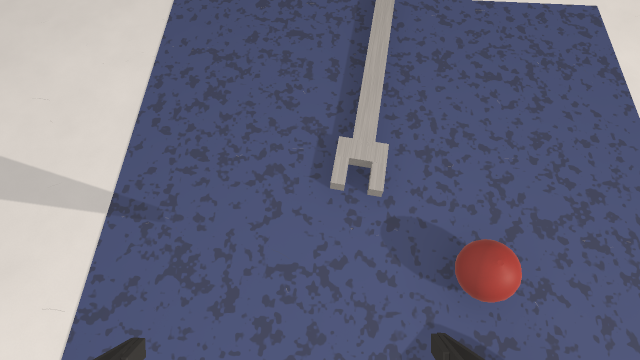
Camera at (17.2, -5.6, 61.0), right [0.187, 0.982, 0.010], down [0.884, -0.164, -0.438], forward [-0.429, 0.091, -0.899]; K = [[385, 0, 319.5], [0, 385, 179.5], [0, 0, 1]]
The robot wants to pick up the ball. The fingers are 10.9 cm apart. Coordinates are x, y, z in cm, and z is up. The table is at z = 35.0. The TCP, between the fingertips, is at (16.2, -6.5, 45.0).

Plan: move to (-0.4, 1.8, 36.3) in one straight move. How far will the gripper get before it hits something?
All the way

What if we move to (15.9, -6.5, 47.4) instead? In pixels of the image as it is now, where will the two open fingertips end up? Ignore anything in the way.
(116, 335) and (448, 329)

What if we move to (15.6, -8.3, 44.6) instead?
(102, 341) and (381, 337)

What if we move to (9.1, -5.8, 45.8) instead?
(155, 171) and (400, 169)
